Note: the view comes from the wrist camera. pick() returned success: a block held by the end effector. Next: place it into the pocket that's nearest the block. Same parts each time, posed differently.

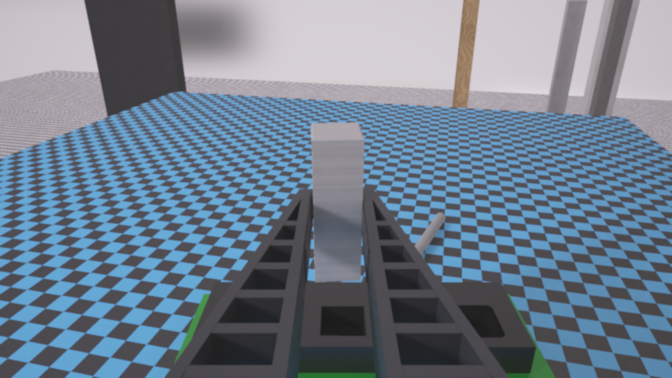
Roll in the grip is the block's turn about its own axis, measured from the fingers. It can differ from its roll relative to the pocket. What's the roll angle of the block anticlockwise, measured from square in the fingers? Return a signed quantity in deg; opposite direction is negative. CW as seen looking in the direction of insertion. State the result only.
3.7
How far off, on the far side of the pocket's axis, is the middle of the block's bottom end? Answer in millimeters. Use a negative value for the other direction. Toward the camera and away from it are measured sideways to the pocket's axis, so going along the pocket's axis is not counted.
-0.6
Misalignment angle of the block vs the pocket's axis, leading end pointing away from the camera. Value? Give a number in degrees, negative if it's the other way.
2.0
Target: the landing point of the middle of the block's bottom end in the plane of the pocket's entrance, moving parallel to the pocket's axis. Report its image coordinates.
(336, 321)
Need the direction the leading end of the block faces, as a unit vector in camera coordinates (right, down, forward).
[0.00, 0.90, 0.43]

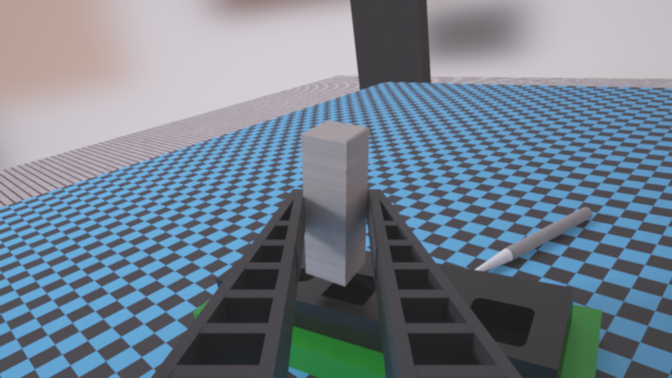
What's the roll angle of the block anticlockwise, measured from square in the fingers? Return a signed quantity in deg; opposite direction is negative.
-28.7
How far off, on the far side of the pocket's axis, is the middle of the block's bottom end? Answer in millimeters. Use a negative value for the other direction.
4.4
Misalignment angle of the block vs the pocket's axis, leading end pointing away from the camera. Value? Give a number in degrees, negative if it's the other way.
4.6
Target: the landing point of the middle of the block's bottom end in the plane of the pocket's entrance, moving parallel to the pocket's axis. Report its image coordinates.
(338, 283)
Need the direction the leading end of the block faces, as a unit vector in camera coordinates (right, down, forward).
[0.00, 0.90, 0.43]
